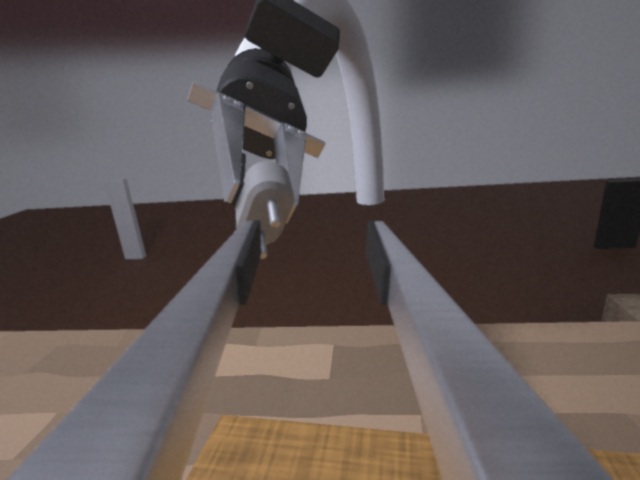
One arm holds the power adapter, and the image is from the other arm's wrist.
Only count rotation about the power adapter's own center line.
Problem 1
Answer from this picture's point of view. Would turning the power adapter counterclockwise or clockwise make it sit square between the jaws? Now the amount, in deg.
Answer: clockwise, 6 degrees

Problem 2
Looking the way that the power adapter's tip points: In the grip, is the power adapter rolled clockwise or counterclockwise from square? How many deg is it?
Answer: clockwise, 6 degrees
